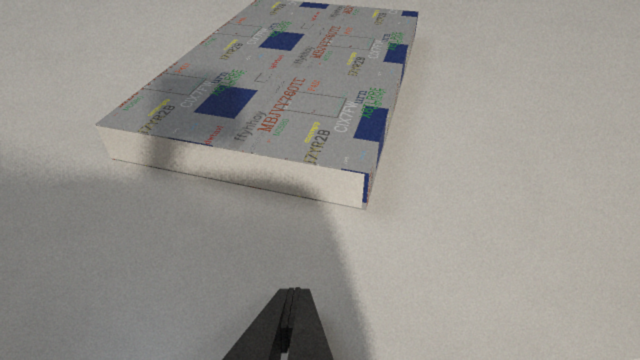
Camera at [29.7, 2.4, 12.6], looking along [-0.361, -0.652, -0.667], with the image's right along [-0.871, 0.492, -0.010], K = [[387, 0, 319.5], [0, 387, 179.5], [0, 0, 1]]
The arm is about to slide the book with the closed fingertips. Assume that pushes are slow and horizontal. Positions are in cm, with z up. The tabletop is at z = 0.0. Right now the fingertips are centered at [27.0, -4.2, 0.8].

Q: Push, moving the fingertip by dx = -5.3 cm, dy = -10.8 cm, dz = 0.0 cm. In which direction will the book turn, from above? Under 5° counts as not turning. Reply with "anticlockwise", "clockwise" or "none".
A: none
